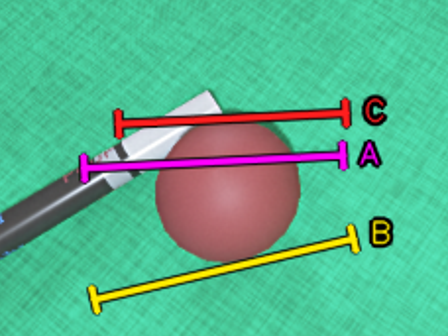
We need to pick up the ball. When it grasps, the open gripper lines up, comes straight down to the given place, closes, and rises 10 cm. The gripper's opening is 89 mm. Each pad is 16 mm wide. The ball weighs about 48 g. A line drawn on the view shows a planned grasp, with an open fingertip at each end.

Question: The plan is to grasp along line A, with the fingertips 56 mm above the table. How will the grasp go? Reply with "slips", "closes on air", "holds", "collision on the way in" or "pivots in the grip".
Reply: closes on air
